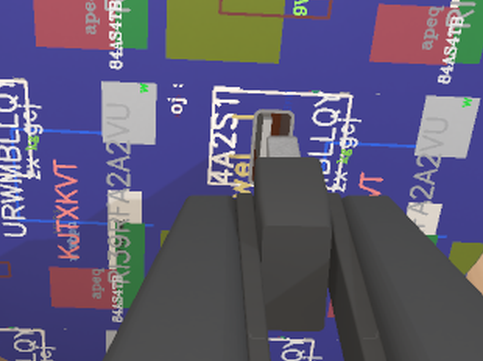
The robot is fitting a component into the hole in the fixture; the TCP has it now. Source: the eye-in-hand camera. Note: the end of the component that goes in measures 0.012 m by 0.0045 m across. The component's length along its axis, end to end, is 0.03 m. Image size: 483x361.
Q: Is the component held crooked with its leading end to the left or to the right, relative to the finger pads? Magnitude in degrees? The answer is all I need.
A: Right, 2°
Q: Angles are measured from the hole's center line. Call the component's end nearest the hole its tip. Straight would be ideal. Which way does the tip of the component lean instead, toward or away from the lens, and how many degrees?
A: Away from the lens, 5°
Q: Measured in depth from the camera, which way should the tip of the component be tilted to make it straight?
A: Toward the camera
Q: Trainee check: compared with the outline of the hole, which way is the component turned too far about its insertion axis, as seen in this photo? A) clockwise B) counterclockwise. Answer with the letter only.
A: B
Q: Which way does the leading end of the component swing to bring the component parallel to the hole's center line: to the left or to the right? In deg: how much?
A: Left, 1°
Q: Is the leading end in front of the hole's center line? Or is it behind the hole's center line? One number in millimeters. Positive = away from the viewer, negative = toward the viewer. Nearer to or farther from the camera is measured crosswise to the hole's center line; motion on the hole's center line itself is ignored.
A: -0.1
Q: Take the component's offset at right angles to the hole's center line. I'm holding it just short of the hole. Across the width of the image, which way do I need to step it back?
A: To the left.
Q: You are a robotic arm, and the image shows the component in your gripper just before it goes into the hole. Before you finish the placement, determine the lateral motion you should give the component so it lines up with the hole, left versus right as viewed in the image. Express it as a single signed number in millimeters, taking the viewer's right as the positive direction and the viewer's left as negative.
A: -0.9 mm
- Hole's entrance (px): (270, 148)
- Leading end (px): (280, 172)
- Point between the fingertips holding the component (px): (286, 218)
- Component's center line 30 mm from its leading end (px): (294, 279)
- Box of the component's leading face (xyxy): [264, 135, 297, 207]
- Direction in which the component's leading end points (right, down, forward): [0.03, -0.43, 0.90]
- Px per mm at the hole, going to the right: 6.3
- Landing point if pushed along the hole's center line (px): (276, 147)
